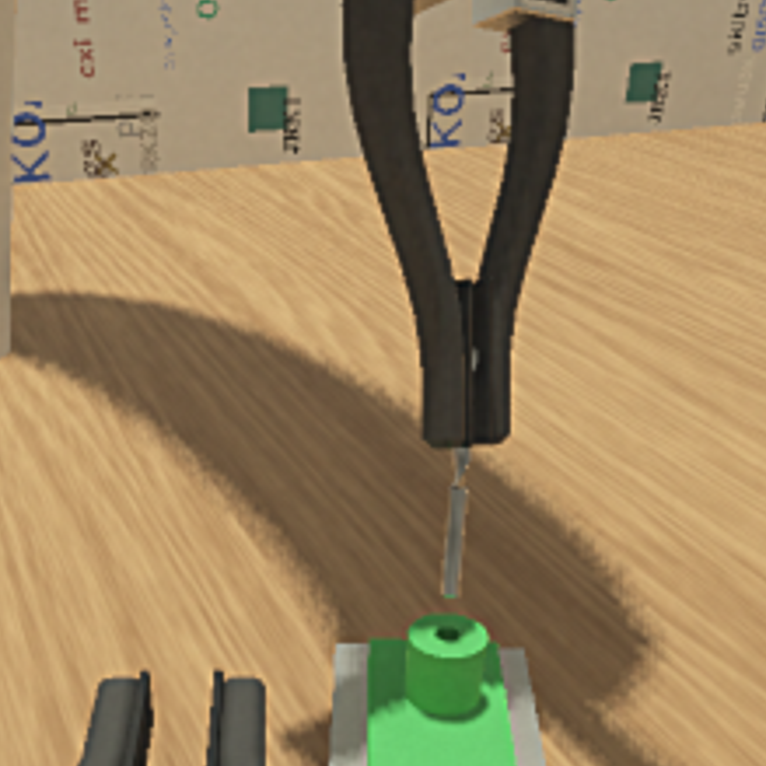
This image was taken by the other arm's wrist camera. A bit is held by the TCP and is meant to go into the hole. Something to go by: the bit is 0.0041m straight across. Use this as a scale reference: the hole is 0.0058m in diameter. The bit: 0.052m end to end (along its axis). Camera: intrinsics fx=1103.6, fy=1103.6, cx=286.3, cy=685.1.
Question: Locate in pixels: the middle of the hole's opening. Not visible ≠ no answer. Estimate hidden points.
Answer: (447, 634)
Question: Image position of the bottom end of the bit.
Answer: (449, 596)
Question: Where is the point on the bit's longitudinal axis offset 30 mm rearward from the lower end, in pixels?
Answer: (461, 455)
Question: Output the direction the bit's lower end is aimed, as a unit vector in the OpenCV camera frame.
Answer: [-0.05, 0.98, 0.20]
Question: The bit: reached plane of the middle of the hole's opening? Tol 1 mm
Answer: No
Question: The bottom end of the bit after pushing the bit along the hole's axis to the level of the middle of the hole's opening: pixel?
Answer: (446, 634)
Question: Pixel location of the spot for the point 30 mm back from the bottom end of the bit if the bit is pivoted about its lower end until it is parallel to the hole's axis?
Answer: (462, 469)
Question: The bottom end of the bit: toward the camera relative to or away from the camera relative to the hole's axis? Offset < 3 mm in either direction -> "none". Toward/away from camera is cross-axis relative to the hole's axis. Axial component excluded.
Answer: none
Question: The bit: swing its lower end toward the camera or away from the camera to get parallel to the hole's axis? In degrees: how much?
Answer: Away, 25.2 degrees
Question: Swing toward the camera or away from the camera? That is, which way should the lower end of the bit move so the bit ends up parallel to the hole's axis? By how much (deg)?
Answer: Away, 25.2 degrees
